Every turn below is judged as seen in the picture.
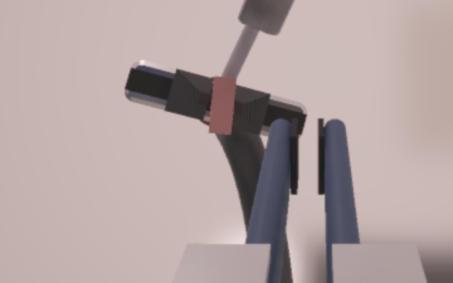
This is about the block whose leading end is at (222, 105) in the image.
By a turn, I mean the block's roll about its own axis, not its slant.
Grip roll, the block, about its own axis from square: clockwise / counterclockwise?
Counterclockwise
